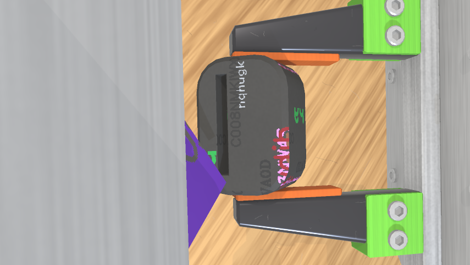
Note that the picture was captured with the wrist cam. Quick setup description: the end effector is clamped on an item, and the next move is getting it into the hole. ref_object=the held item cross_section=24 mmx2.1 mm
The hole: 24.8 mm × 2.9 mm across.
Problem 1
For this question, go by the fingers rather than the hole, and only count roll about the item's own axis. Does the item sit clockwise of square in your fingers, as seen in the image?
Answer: No

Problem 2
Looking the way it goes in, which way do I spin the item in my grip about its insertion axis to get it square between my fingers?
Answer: Clockwise

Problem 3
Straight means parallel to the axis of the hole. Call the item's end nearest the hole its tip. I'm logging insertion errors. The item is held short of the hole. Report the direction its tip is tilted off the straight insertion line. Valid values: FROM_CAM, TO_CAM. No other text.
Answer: FROM_CAM

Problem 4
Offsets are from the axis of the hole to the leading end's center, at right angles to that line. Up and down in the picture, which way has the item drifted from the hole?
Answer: Down

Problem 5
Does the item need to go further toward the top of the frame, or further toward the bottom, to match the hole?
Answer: Further toward the top

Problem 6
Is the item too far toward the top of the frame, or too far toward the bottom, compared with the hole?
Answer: Too far toward the bottom

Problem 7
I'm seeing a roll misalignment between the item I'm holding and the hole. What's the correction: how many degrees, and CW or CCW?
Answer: 22° CW

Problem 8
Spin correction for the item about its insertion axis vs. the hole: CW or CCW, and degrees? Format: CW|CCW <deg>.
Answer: CW 22

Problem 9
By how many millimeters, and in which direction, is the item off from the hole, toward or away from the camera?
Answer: 1.4 mm away from the camera

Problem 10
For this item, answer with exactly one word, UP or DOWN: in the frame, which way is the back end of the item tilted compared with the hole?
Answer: DOWN

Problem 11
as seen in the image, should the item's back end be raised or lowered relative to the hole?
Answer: it should be raised.
